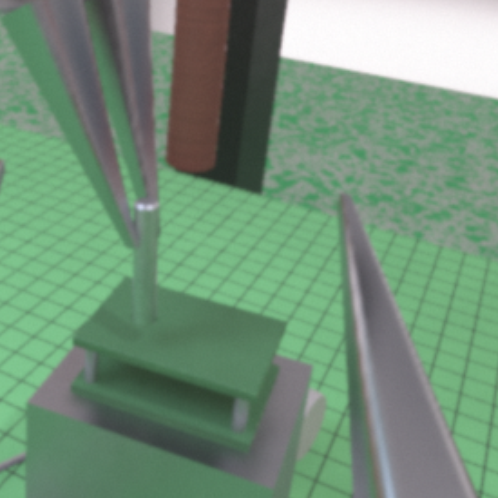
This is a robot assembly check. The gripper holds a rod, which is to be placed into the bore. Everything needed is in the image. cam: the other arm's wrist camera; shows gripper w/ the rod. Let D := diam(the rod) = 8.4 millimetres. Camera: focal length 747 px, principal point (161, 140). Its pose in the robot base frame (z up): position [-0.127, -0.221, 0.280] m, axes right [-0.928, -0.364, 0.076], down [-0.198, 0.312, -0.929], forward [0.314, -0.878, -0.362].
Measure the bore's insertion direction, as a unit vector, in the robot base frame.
[0.00, 0.00, -1.00]
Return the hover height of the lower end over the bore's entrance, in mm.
9 mm
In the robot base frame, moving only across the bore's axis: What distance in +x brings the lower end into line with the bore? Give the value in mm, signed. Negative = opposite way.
+5
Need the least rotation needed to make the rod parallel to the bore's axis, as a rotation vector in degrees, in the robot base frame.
[0, -3, 0]
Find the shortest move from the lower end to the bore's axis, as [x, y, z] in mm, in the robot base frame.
[5.2, -14.3, 0.0]
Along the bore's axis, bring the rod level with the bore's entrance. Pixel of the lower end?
(142, 342)
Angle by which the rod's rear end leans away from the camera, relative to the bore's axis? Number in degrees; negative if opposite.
+1
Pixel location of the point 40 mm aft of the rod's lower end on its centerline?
(146, 217)
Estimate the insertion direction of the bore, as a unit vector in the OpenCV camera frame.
[-0.08, 0.93, 0.36]
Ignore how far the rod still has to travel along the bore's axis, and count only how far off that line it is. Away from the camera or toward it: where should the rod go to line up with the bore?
Away from it
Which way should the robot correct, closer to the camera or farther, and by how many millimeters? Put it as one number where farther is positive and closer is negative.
+15 mm
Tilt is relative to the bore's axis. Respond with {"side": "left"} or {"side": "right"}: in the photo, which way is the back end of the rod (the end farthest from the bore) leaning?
{"side": "left"}
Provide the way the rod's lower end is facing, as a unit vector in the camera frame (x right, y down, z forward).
[-0.03, 0.94, 0.35]
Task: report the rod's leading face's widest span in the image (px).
18 px
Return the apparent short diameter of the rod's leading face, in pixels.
11 px
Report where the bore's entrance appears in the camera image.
(144, 317)
